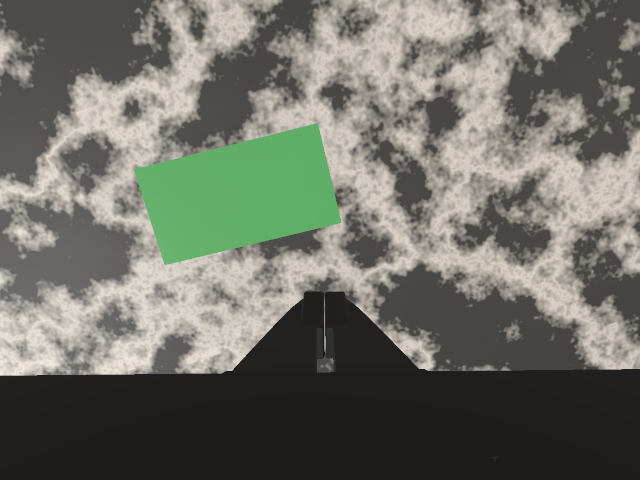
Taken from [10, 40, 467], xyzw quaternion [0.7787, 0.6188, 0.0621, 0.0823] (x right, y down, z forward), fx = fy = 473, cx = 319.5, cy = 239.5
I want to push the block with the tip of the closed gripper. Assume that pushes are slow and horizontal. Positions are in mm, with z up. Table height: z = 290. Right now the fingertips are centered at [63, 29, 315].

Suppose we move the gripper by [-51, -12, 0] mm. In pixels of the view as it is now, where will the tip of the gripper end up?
[251, 163]

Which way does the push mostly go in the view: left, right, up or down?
up

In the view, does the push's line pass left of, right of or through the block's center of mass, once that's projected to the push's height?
Right of it

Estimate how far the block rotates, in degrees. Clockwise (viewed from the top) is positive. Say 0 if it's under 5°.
-26

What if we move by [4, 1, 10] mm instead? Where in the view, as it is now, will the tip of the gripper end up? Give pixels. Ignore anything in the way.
[330, 326]

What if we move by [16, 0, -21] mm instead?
[333, 324]

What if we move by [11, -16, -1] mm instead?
[287, 344]

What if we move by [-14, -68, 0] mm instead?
[120, 309]

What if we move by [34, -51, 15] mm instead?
[196, 451]
